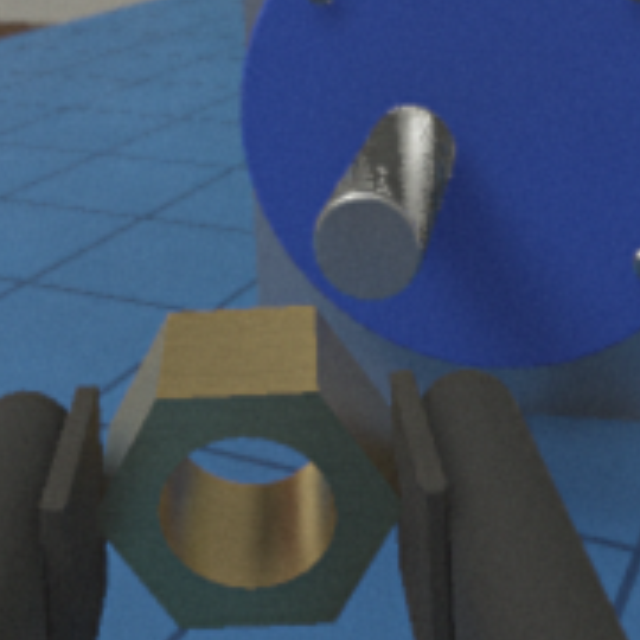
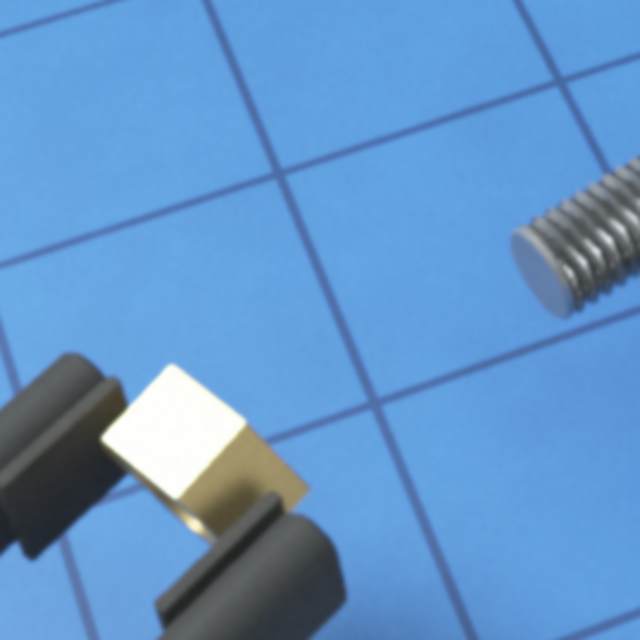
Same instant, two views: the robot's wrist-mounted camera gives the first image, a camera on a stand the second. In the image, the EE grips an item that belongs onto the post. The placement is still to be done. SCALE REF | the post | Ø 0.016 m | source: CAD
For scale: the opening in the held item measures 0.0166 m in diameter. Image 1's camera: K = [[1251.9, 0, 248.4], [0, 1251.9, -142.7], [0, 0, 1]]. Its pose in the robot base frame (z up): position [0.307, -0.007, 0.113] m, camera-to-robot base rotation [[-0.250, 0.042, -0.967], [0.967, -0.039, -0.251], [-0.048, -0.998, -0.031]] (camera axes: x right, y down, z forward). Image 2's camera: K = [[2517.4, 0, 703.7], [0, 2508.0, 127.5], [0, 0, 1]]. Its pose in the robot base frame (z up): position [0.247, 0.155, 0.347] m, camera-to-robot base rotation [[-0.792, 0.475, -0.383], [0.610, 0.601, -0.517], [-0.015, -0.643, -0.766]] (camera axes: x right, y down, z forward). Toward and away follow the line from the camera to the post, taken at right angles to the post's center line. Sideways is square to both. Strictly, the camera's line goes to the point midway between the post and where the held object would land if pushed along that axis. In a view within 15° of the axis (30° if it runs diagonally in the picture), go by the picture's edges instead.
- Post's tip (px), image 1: (366, 248)
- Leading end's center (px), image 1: (251, 416)
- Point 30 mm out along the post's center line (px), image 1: (325, 336)
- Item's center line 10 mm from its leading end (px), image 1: (248, 486)
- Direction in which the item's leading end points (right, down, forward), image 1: [0.03, -0.24, 0.97]
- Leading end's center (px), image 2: (239, 431)
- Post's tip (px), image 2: (538, 276)
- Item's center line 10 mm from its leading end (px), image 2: (189, 485)
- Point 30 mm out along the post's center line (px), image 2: (364, 381)
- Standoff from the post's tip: 48.1 mm
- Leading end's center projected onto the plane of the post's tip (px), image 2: (521, 261)
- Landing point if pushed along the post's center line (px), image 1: (335, 254)

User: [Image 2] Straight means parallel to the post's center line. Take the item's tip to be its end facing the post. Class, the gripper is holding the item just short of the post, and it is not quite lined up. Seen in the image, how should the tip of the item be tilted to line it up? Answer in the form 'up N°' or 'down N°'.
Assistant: down 16.6°

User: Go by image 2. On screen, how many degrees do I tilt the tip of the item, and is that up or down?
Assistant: 16.6°, down

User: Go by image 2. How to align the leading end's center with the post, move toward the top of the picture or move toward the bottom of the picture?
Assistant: Down

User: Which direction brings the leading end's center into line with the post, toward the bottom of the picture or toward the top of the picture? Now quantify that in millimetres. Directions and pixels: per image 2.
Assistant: 3.1 mm down

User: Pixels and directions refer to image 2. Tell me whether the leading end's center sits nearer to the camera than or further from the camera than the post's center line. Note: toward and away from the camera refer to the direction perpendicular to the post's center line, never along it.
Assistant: Further

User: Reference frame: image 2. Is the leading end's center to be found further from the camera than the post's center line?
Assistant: Yes
